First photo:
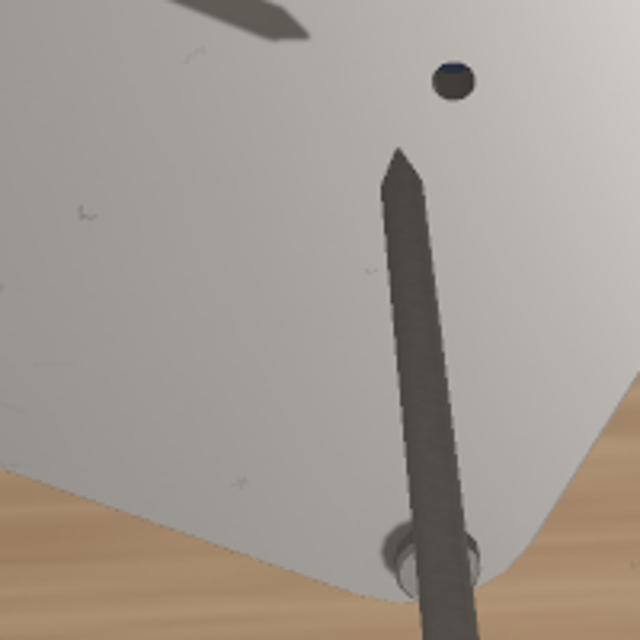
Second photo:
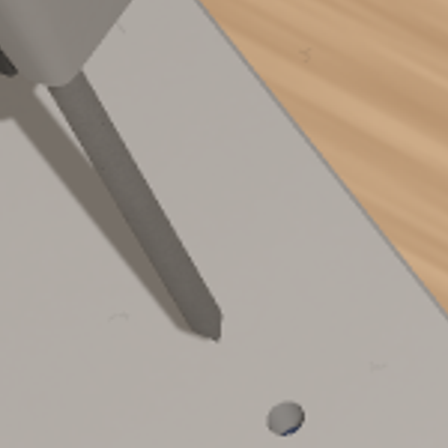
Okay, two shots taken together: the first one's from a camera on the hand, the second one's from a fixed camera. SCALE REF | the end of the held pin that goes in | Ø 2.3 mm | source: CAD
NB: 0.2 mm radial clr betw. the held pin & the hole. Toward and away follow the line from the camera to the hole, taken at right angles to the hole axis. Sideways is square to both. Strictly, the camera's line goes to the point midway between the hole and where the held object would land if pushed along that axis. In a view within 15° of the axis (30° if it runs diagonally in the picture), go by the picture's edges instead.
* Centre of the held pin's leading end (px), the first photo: (397, 150)
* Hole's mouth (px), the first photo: (453, 81)
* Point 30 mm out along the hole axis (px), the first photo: (466, 386)
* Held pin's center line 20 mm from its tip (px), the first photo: (424, 394)
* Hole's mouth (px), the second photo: (285, 418)
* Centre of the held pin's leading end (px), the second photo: (217, 339)
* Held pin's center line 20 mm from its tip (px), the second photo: (142, 211)
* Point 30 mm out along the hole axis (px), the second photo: (174, 183)
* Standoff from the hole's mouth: 8.2 mm
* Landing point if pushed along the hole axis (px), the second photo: (246, 400)
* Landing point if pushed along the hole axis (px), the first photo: (398, 81)
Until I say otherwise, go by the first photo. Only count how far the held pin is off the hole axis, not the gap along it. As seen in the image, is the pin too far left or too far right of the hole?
Too far left
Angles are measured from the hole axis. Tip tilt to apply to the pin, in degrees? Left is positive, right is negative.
-4°
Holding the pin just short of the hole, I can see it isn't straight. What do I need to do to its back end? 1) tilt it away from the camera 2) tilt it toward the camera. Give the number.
2
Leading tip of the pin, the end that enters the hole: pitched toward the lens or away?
Toward the lens
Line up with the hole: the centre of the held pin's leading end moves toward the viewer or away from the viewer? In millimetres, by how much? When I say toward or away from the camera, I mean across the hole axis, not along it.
Away, 0.1 mm
